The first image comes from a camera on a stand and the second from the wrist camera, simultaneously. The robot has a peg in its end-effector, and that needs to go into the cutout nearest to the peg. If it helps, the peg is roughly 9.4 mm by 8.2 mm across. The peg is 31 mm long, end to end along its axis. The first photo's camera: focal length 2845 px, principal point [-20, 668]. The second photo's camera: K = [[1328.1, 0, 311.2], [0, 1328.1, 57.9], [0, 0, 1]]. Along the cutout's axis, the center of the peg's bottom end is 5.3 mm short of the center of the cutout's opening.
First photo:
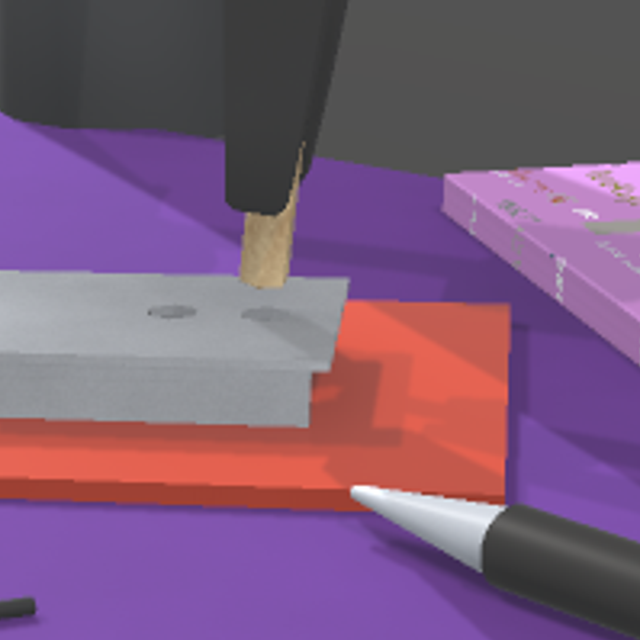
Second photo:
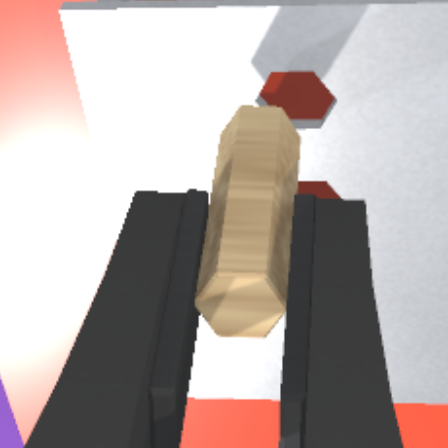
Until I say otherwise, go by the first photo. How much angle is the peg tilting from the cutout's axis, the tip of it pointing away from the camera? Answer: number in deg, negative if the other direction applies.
6

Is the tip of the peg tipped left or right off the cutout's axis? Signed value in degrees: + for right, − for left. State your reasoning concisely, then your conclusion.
Tip at [263, 280]
10 mm back along its center line: [269, 228]
If it were straight, that would be at [264, 226]
The difference has a component of 4.9 px right
At about 5.55 px/mm, that's 4.9 / 5.55 = 0.9 mm
Its back end leans asin(0.9 / 10) = 5° that way, so its tip points left
Answer: -5

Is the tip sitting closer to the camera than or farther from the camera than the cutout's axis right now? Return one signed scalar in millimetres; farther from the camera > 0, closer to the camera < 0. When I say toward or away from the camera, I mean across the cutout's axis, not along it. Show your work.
The first photo: tip at [263, 280], cutout at [265, 314]
The second photo: tip at [260, 134], cutout at [296, 100]
Let g be the gap along the axis, d the offset away from the first photo's camera, and s the offset to the right in the first photo
s ≈ -0.5 mm
In the first photo it looks 6.1 mm out along the axis: 0.96 g + 0.27 d = 6.1
In the second photo it looks -3.3 mm across the axis (right is positive): -0.94 d - 0.34 s = -3.3
Solving: g = 5.3 mm, d = 3.7 mm
Answer: 3.7

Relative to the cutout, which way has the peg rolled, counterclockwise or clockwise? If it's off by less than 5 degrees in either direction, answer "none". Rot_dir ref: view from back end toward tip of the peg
clockwise
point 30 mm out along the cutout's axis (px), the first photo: [268, 150]
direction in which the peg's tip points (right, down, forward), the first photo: [-0.05, 0.87, 0.48]
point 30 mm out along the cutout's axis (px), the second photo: [259, 282]
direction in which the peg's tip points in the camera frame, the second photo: [0.03, -0.50, 0.87]
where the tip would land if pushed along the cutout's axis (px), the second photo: [267, 106]
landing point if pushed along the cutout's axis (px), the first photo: [262, 308]
